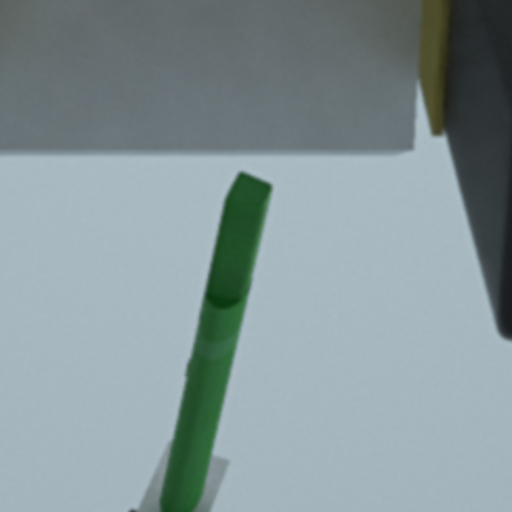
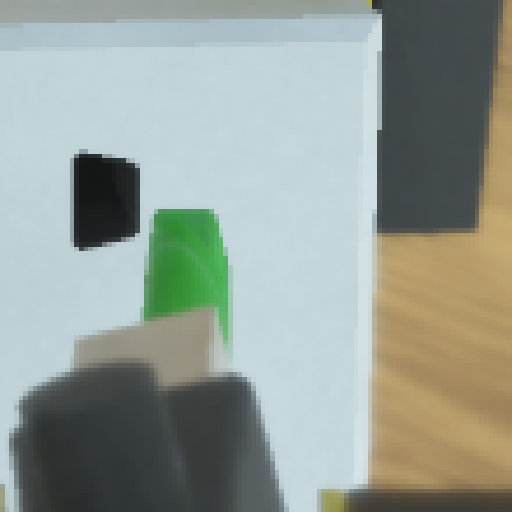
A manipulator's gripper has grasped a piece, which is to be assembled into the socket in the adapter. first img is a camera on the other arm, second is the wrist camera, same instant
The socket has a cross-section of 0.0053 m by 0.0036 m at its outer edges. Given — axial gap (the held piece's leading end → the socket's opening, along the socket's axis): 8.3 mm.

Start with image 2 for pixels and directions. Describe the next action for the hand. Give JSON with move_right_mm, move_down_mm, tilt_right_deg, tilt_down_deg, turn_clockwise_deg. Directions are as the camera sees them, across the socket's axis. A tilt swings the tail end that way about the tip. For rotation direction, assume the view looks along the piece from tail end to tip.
{"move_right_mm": -3.2, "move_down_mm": -0.6, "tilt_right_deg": 11, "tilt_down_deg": 0, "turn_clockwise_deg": 15}
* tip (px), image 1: (250, 189)
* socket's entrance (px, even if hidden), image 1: (209, 101)
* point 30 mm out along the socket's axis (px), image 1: (211, 412)
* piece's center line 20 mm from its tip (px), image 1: (205, 387)
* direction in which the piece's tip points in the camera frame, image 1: [0.18, -0.91, -0.38]
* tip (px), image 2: (192, 249)
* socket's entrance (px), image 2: (106, 200)
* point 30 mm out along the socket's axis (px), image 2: (203, 364)
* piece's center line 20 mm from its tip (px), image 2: (184, 365)
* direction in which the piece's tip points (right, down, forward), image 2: [0.02, -0.39, 0.92]
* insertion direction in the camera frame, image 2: [-0.17, -0.38, 0.91]
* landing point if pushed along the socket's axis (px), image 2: (166, 209)
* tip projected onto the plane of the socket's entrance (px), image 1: (250, 97)
